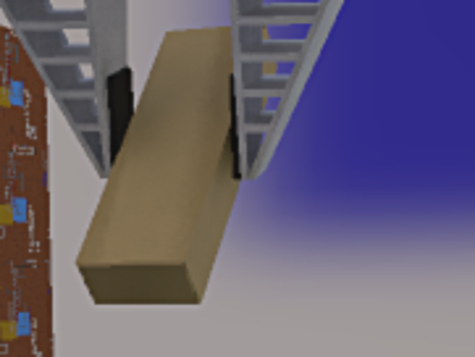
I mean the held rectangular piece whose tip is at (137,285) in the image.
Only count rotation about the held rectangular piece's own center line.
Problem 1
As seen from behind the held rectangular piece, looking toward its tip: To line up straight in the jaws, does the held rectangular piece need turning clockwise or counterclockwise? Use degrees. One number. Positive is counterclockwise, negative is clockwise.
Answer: 6
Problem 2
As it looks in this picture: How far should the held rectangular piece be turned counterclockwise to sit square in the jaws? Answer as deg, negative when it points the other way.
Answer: -6
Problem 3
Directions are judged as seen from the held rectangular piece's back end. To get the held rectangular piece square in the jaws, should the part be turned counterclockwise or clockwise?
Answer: counterclockwise
